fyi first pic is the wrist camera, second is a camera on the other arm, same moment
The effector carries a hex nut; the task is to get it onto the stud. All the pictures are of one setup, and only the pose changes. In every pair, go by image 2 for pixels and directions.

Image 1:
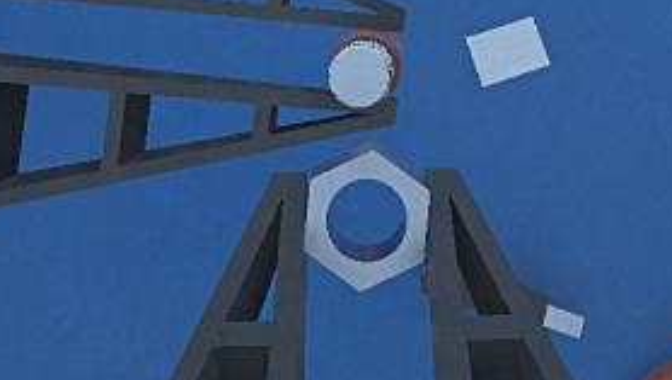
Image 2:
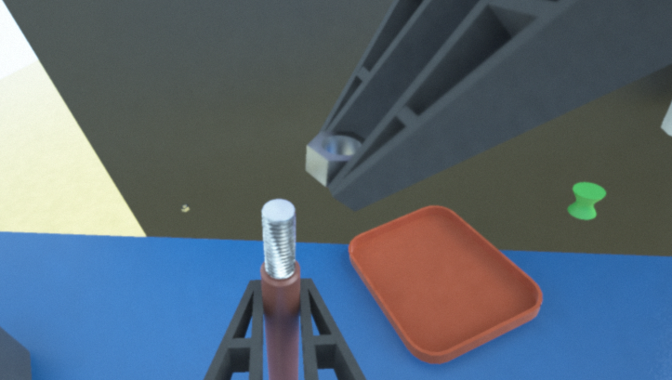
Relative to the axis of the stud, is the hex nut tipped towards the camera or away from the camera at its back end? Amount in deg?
Away, 2.5°

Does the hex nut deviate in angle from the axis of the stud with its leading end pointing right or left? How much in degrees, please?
Left, 1.2°
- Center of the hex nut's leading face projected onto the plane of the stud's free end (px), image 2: (335, 200)

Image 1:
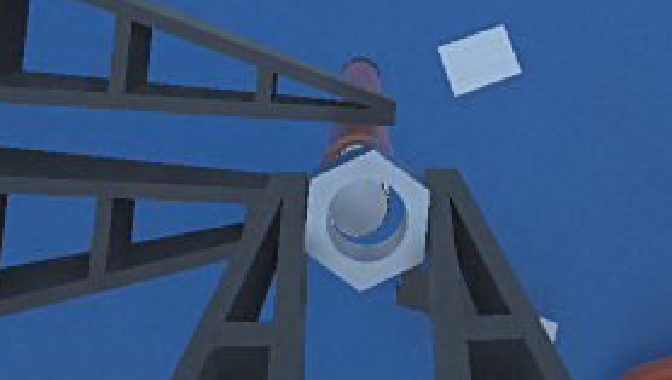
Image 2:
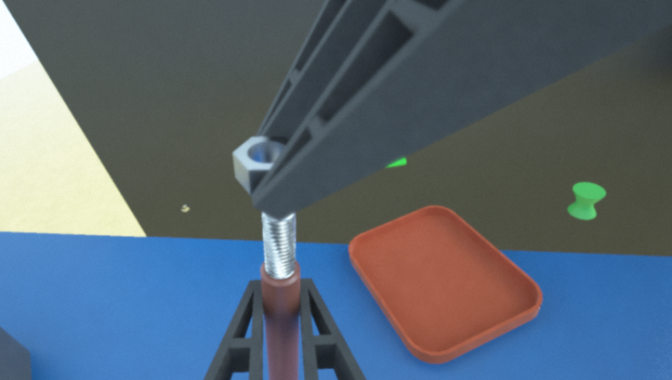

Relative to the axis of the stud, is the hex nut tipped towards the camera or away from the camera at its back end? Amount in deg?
0.0°

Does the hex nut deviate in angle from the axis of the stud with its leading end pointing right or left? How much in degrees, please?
0.0°
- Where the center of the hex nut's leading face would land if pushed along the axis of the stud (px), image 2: (270, 207)

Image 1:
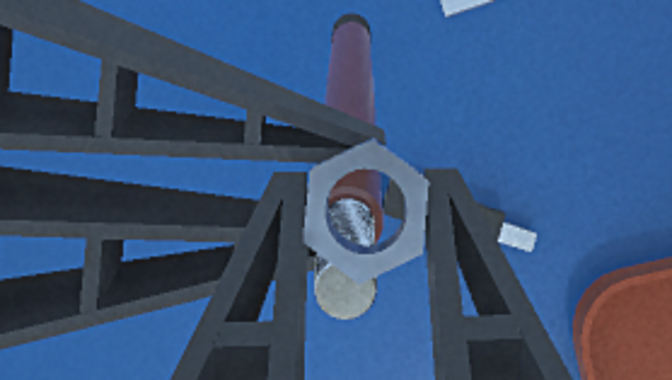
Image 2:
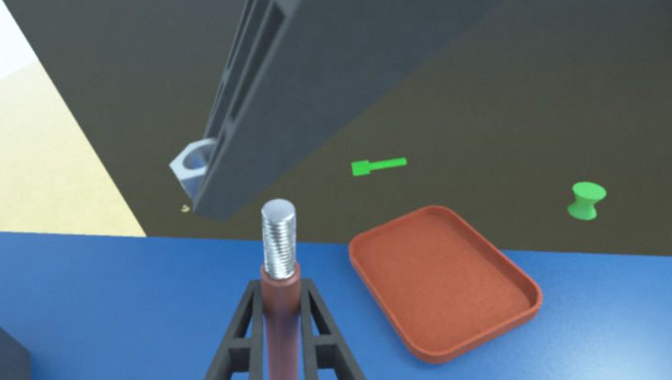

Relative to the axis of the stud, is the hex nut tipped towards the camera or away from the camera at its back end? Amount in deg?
Towards, 1.4°

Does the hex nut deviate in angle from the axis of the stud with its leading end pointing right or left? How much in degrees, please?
Right, 15.4°
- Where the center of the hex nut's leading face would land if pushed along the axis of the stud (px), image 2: (218, 207)

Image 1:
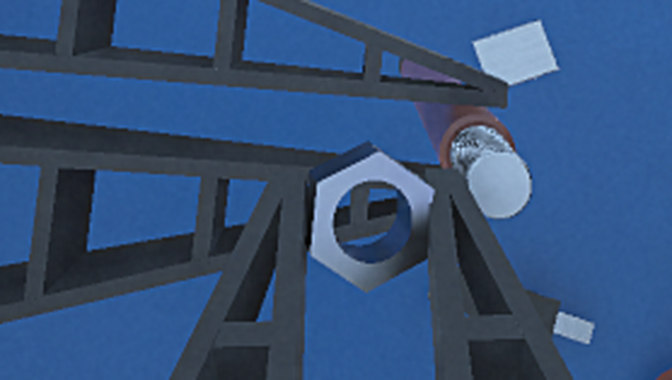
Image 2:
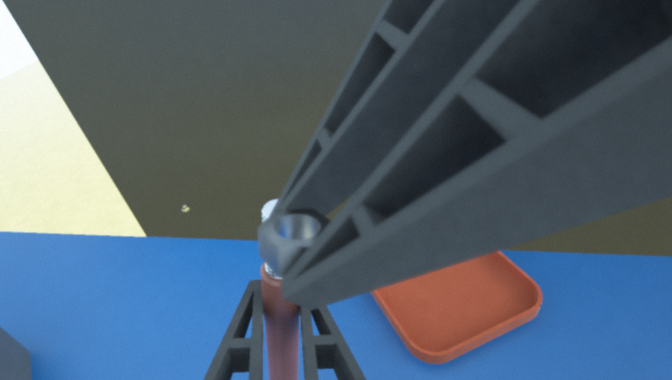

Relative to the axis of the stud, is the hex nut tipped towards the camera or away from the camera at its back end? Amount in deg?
Away, 11.3°

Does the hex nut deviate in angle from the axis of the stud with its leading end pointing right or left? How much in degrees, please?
Right, 0.3°
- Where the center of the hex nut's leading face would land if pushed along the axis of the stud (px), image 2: (297, 262)

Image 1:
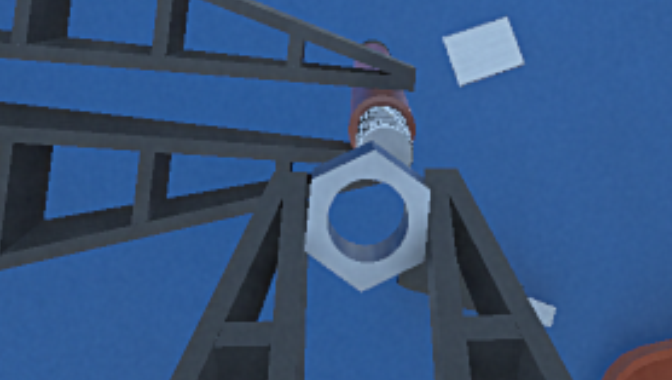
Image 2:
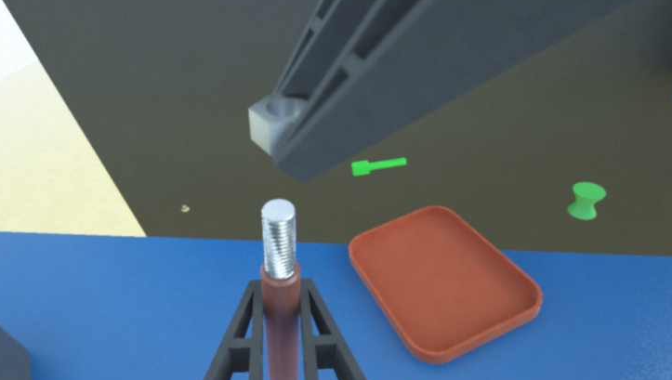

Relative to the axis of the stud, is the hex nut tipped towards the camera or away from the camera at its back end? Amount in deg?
Away, 1.9°

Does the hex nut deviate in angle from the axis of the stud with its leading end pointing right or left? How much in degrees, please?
Right, 0.3°
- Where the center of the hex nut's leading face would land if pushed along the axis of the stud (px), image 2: (289, 216)
